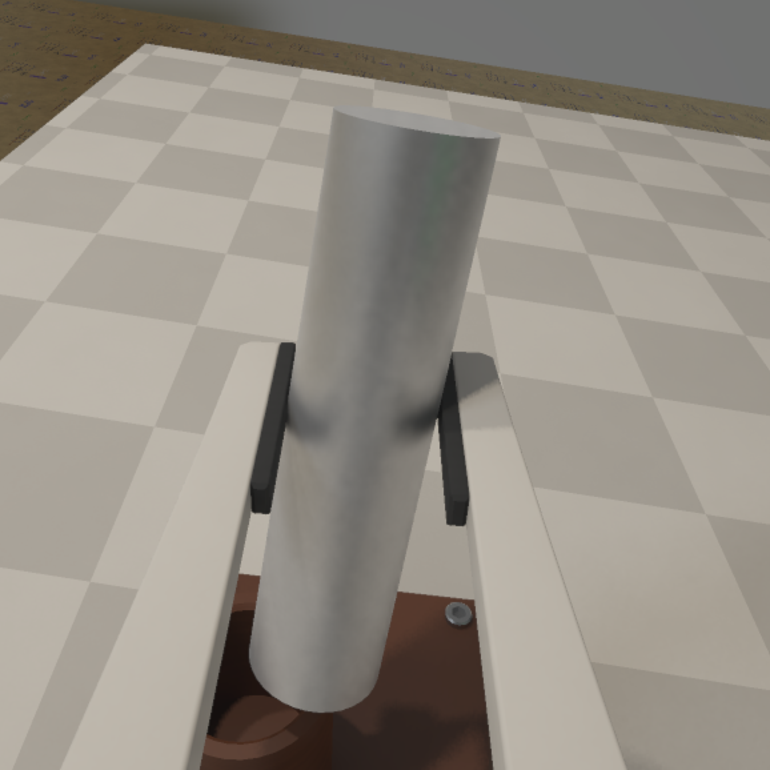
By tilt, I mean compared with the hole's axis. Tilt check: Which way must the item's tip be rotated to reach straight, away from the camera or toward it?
The tip must be rotated 11° away from the camera.
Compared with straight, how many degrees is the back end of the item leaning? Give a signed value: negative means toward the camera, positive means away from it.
+11°
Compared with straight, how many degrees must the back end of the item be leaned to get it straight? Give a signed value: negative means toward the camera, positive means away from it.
-11°
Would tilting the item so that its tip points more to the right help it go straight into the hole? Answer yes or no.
yes
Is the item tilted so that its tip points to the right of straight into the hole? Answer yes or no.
no
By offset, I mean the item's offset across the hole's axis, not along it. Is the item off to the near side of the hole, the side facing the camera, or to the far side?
near
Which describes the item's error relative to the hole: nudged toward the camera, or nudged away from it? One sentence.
It's nudged toward the camera.
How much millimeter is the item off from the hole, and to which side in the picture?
10.6 mm to the right
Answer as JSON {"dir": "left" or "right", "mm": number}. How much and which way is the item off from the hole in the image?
{"dir": "right", "mm": 10.6}
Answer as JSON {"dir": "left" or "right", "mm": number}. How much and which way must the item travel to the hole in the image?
{"dir": "left", "mm": 10.6}
